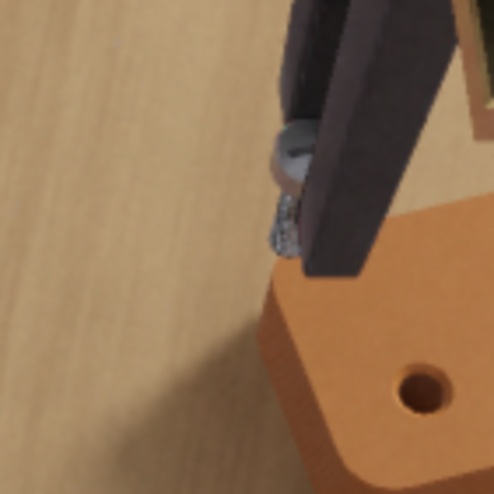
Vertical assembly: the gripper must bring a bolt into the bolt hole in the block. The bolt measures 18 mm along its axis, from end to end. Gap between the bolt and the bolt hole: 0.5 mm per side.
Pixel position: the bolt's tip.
(287, 242)
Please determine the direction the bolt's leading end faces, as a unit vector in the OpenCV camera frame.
[-0.02, 0.54, 0.84]
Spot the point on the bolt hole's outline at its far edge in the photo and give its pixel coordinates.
(428, 370)
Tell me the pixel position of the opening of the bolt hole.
(422, 390)
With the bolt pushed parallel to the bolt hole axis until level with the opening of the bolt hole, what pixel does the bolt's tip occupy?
(247, 386)
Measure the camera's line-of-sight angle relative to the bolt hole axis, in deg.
29
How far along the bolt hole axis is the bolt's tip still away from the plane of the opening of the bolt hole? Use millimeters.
30.9 mm
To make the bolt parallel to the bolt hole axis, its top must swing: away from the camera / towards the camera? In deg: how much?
0 degrees
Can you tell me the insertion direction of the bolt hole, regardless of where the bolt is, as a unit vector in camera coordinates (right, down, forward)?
[-0.02, 0.54, 0.84]
